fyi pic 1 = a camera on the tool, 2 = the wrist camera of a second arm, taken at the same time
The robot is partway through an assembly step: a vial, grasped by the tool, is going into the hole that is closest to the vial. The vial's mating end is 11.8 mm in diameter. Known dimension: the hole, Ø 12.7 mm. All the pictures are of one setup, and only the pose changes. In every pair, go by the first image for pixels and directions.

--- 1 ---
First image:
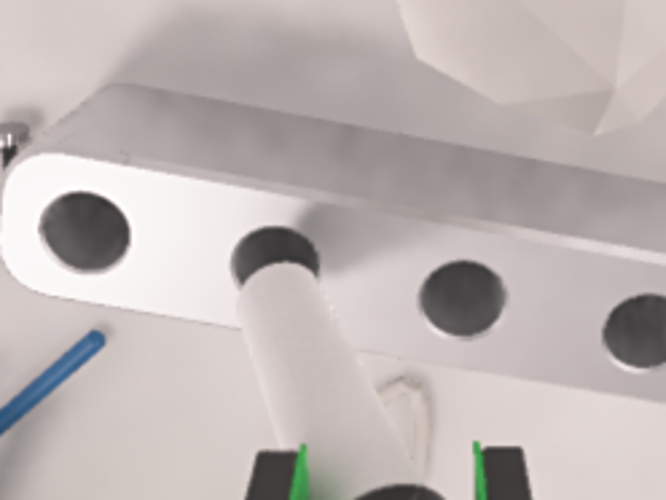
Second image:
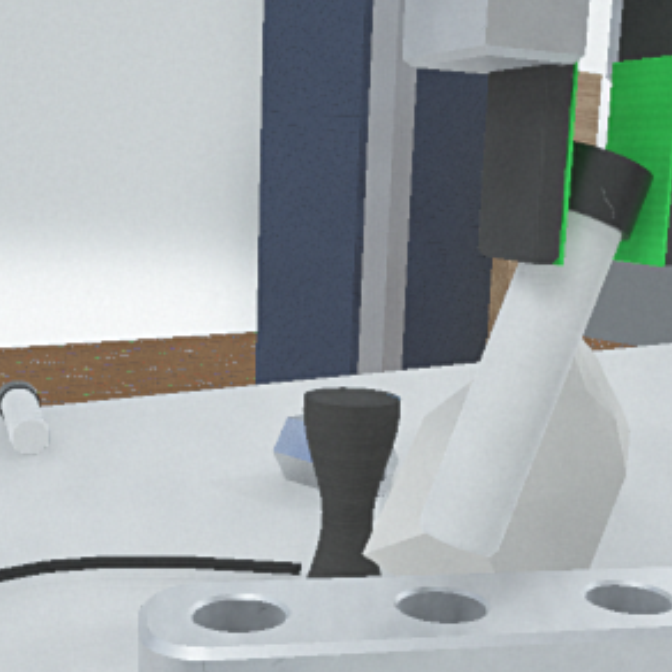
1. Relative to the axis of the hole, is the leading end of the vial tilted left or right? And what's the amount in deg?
19.0° left
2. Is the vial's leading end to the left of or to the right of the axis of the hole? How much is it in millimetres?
2 mm right

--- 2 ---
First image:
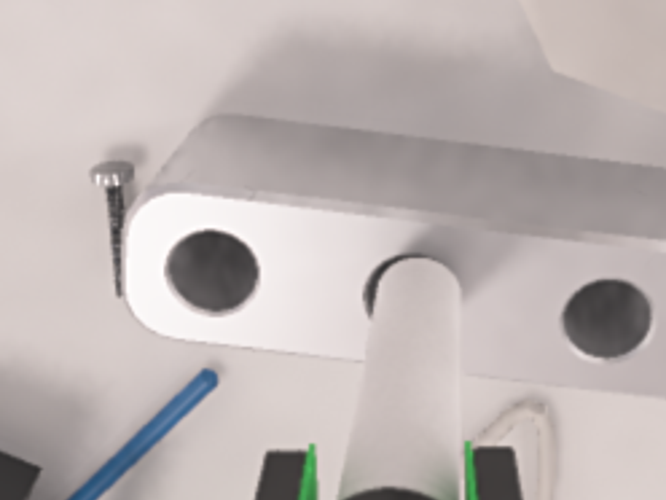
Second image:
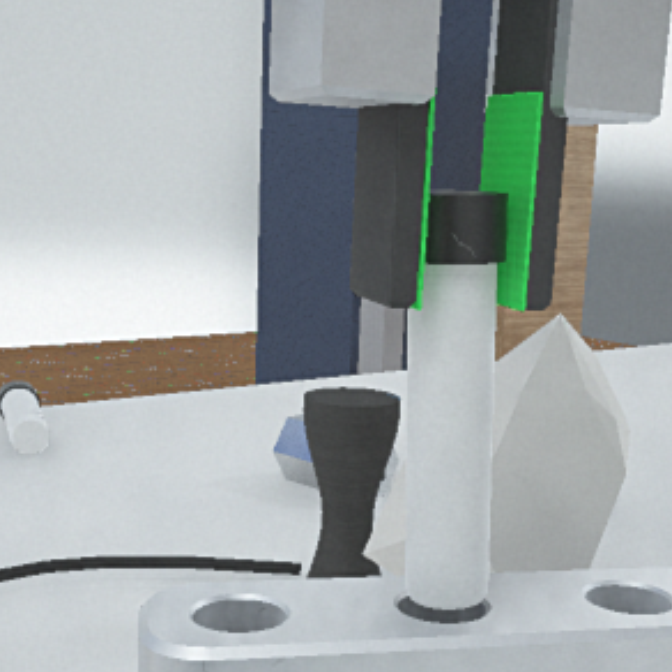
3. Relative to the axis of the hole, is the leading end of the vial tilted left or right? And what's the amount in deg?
2.6° right
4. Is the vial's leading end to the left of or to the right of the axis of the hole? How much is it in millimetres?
1 mm right

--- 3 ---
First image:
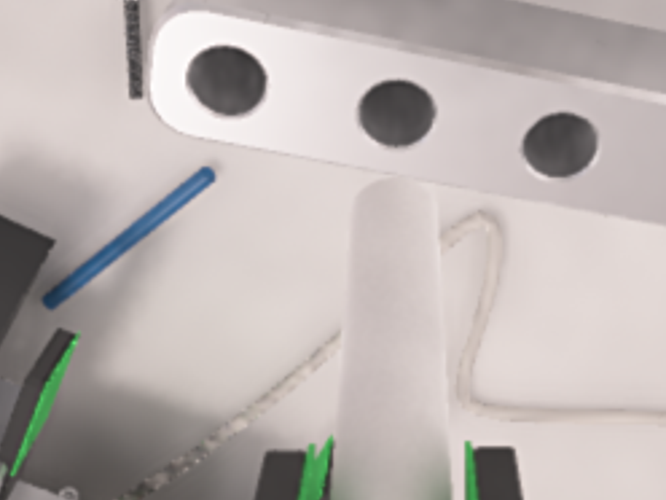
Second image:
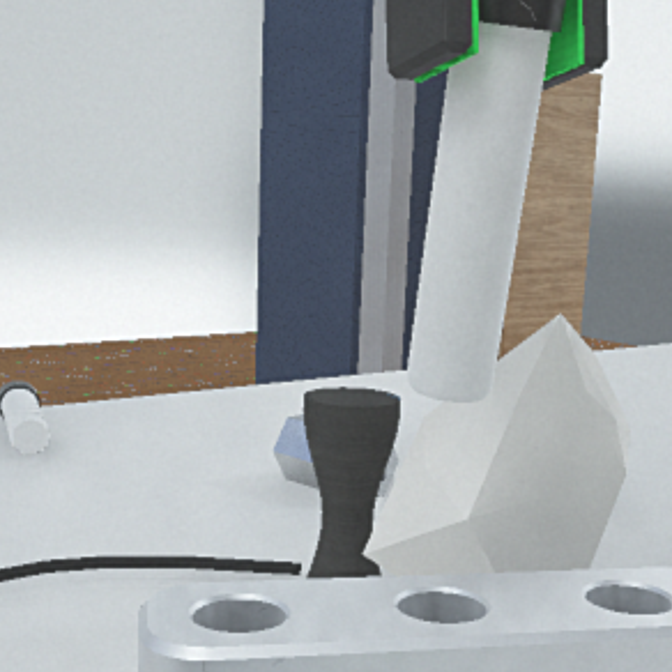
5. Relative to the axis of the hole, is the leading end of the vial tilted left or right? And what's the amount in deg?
1.0° left
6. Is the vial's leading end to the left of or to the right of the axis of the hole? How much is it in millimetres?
0 mm

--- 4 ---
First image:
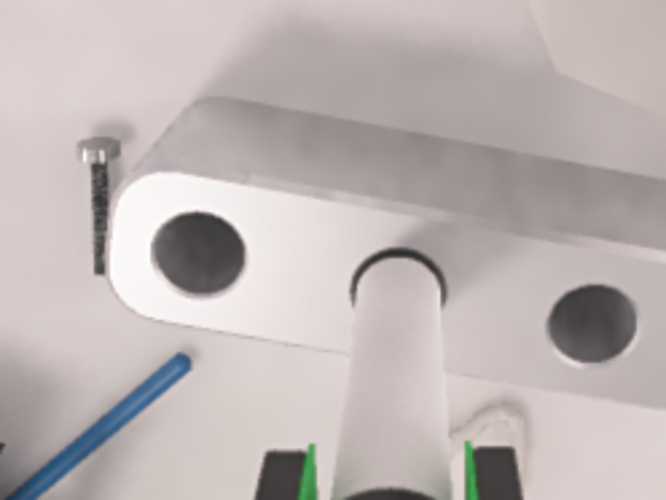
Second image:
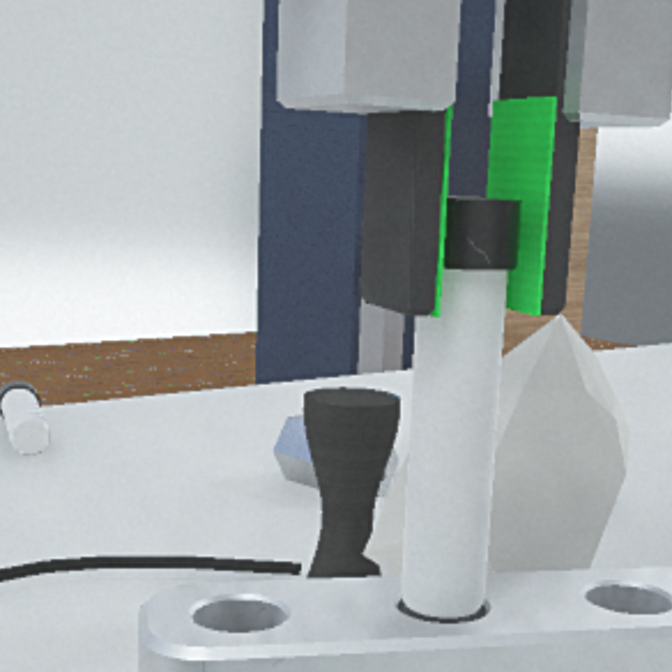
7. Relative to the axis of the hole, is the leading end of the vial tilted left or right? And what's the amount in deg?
0.0°
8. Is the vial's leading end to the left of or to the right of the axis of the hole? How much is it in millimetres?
0 mm
